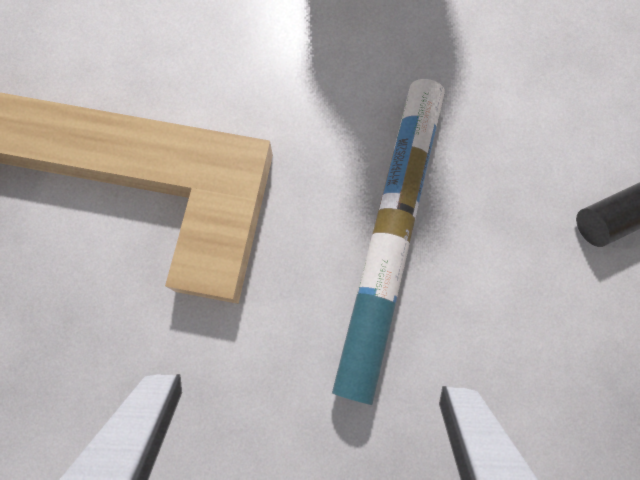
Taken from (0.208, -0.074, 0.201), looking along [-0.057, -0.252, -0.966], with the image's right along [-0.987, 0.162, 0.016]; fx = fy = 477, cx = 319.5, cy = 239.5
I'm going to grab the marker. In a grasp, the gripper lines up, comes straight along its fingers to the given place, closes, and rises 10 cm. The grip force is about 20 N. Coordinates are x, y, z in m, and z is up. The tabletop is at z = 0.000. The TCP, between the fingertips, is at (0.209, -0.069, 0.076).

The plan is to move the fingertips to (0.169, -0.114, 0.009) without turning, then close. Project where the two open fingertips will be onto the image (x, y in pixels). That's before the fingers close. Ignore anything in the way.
(311, 249) and (467, 256)

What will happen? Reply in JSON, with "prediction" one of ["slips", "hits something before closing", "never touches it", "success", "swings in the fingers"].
{"prediction": "success"}

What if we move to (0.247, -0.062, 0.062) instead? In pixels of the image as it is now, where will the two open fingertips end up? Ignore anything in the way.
(58, 429) and (298, 440)

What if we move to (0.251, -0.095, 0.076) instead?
(12, 306) and (262, 317)
